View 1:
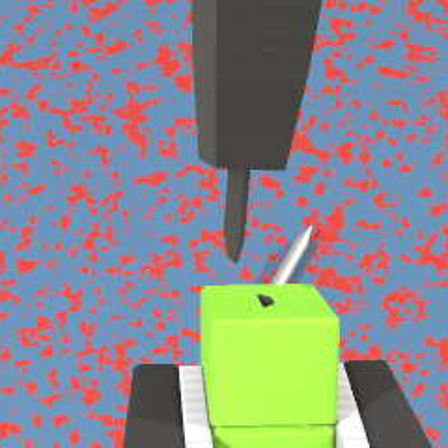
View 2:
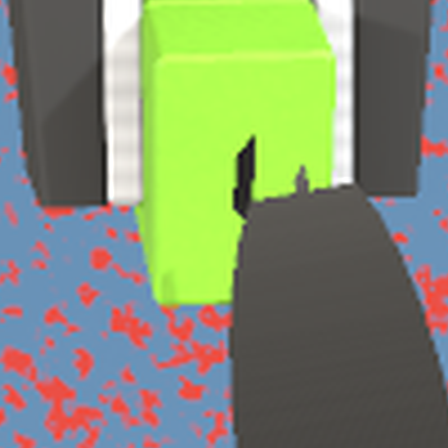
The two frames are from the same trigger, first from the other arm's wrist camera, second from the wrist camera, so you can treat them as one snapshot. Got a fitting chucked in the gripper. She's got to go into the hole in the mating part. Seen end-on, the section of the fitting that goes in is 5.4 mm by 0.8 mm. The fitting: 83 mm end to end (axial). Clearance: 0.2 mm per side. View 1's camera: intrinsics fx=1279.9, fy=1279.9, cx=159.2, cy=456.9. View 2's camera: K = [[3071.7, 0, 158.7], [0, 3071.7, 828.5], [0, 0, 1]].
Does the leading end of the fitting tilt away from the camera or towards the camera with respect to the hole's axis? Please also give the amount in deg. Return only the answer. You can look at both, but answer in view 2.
Away, 3 degrees
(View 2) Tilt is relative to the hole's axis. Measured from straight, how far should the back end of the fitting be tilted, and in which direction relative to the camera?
3°, away from the camera
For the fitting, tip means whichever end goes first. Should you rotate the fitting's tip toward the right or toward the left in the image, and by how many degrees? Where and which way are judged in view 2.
Toward the left, 3°
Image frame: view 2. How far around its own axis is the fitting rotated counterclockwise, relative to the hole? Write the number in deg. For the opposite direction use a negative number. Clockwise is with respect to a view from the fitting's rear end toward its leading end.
11
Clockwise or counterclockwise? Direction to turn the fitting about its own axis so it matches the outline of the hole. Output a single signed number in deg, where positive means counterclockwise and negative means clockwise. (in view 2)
-11
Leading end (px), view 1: [233, 260]
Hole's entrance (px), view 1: [266, 300]
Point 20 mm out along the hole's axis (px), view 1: [269, 76]
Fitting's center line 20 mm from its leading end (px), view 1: [252, 30]
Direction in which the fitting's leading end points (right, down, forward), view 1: [-0.06, 0.94, 0.34]
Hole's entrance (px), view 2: [244, 183]
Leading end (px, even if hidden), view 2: [302, 191]
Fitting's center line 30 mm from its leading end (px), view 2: [335, 386]
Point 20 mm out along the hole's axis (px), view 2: [284, 312]
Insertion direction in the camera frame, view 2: [-0.09, -0.55, 0.83]
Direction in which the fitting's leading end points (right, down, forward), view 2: [-0.02, -0.53, 0.85]
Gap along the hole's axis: 3.9 mm
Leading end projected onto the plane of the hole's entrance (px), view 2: [294, 167]
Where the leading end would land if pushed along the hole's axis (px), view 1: [233, 302]
